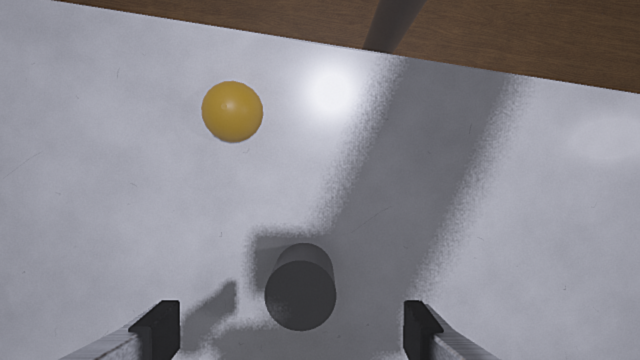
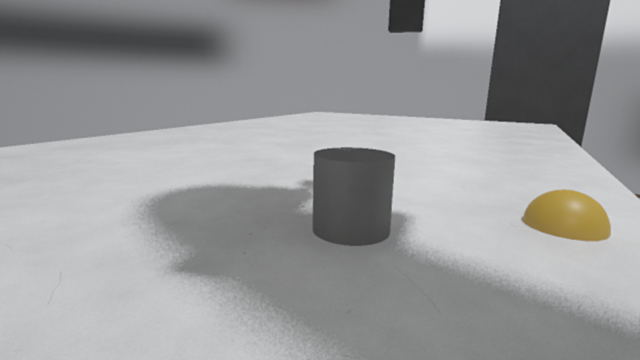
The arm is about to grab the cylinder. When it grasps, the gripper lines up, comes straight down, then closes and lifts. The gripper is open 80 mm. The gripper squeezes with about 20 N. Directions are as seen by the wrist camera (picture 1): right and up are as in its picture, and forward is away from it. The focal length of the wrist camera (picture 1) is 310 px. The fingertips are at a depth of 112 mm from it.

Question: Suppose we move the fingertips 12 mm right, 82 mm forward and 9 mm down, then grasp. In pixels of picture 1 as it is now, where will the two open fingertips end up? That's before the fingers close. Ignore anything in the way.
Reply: (259, 277) and (387, 277)

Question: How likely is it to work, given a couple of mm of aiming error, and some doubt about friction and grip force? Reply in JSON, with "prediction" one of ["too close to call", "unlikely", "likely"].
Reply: {"prediction": "likely"}
